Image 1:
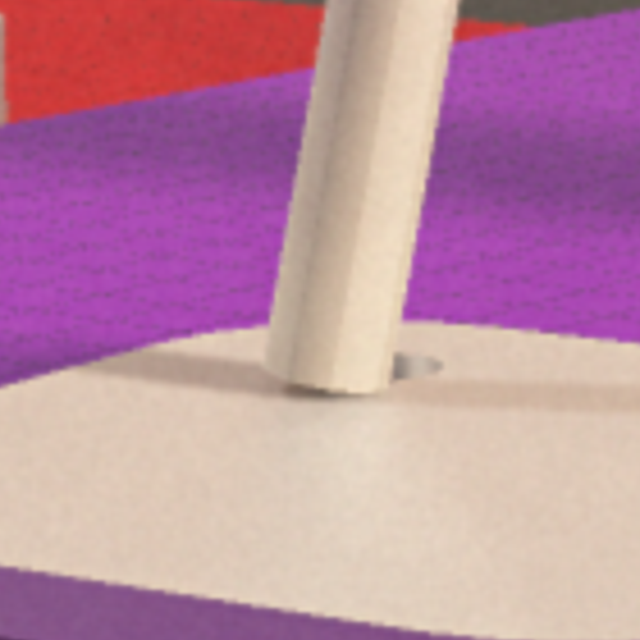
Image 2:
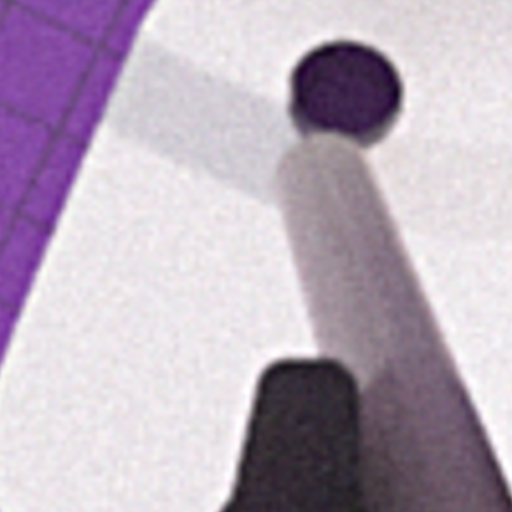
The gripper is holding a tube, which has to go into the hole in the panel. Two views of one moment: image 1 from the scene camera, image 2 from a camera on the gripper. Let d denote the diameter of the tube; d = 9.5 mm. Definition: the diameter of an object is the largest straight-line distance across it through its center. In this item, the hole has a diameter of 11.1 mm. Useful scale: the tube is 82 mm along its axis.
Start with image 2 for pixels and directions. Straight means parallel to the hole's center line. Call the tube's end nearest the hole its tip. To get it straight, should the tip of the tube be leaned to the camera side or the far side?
Lean it 2° to the camera side.

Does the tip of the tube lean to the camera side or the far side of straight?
It leans to the far side, by 2°.

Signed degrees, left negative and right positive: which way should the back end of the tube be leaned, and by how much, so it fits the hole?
-10°

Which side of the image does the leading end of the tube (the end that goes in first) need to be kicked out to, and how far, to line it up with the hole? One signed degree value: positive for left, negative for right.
-10°

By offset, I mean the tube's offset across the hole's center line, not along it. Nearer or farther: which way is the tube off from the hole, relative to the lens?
Farther
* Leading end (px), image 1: (325, 374)
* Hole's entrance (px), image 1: (370, 366)
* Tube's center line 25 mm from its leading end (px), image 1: (384, 46)
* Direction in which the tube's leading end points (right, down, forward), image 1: [-0.18, 0.98, 0.08]
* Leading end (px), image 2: (323, 181)
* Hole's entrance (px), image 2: (344, 96)
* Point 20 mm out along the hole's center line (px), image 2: (331, 174)
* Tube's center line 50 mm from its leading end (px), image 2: (413, 437)
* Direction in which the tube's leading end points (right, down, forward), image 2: [-0.18, -0.46, 0.87]
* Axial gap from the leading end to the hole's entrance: 1.0 mm
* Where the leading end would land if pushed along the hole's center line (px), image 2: (324, 177)
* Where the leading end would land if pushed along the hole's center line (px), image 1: (325, 388)
